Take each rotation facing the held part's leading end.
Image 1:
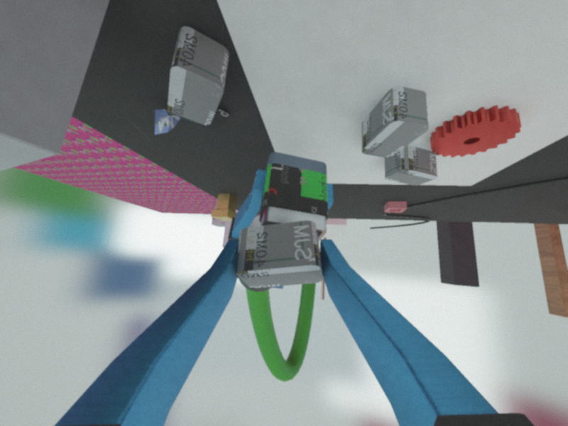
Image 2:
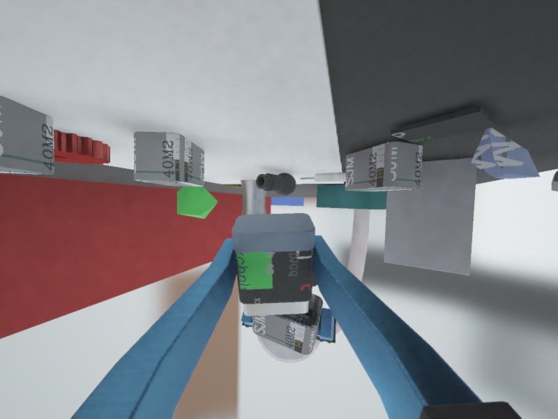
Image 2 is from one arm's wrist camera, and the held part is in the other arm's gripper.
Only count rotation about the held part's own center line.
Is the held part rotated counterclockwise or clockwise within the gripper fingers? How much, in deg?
clockwise, 12 degrees
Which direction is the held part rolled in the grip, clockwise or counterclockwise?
clockwise
